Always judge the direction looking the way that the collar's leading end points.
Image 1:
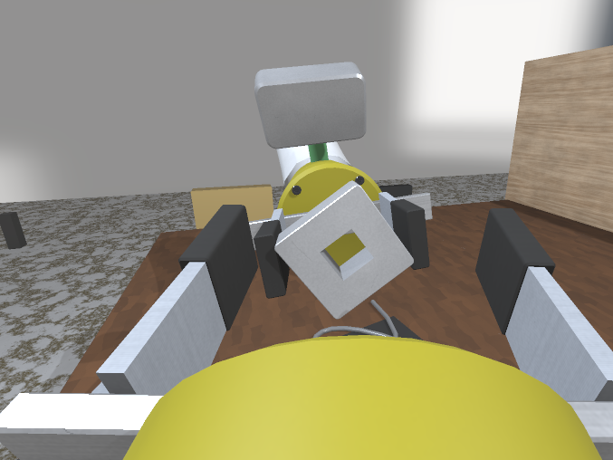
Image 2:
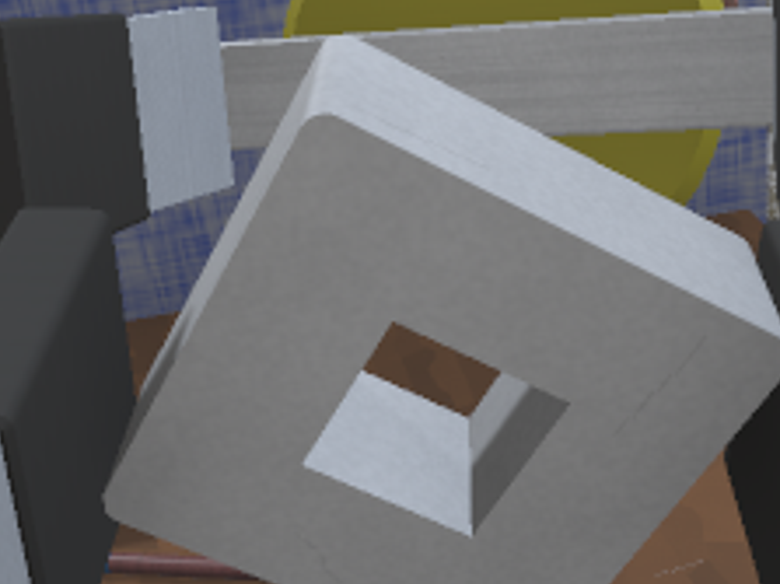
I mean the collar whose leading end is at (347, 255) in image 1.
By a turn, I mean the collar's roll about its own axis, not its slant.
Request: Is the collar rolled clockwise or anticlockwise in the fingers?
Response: Clockwise
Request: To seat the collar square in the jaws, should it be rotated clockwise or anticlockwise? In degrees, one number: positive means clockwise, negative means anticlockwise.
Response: -28.0
